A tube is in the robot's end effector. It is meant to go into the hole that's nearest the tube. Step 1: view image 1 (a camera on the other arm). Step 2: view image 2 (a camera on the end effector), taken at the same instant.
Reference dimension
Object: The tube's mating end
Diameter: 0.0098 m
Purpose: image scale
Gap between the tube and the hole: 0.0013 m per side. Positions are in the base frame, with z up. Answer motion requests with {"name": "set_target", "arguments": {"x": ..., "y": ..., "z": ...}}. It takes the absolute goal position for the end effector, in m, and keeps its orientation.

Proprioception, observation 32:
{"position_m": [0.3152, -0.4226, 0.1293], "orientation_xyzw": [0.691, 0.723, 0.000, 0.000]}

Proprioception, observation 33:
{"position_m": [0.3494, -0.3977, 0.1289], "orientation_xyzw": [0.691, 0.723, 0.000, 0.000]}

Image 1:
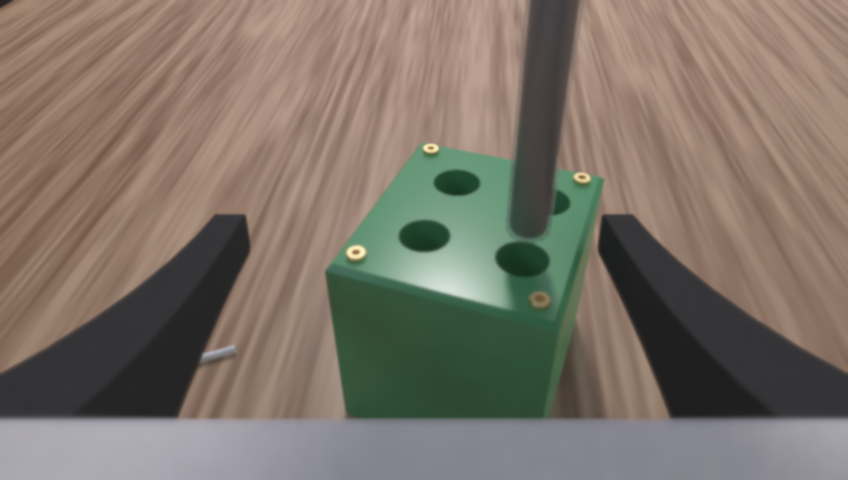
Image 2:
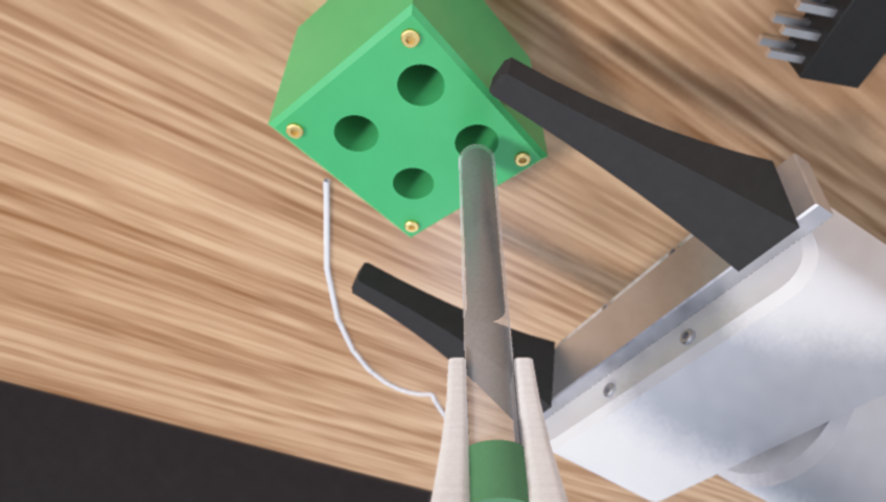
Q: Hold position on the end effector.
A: {"name": "set_target", "arguments": {"x": 0.3494, "y": -0.3977, "z": 0.1289}}
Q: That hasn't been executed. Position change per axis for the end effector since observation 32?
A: [0.0342, 0.0249, -0.0004]
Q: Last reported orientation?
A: [0.691, 0.723, 0.000, 0.000]
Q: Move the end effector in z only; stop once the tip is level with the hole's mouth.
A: {"name": "set_target", "arguments": {"x": 0.3494, "y": -0.3977, "z": 0.1214}}
